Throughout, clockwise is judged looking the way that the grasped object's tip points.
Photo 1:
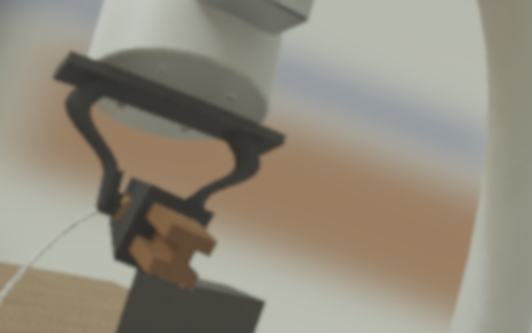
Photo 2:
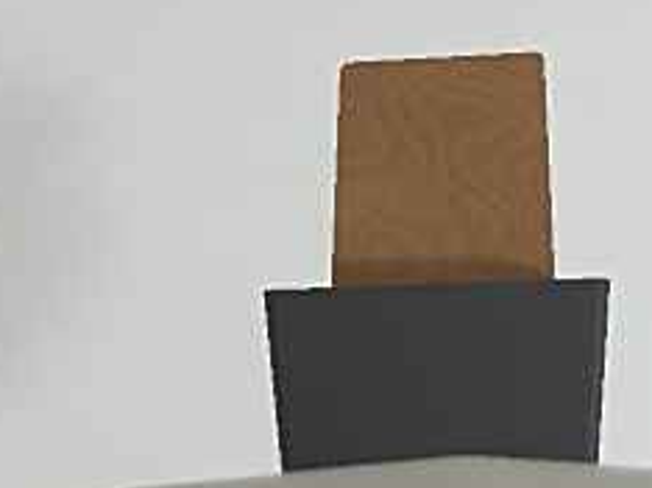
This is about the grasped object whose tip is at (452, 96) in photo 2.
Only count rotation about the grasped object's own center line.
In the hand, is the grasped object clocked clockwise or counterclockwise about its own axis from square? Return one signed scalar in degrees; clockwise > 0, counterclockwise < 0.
-6

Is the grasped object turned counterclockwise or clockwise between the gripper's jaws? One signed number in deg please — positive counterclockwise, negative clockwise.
6

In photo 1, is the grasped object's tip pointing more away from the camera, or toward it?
toward
